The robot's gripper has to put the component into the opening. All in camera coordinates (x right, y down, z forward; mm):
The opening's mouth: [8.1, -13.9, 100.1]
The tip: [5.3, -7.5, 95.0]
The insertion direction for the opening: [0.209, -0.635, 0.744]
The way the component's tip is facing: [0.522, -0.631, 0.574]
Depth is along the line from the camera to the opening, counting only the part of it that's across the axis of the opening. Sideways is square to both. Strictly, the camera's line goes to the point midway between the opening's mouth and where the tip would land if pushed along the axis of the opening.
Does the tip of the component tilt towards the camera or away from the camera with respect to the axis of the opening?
Towards
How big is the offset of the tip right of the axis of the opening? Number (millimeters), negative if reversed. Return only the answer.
-0.7
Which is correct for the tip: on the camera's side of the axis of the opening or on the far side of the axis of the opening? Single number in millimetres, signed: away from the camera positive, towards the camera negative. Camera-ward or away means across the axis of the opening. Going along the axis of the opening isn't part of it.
1.6
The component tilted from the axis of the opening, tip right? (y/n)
Yes
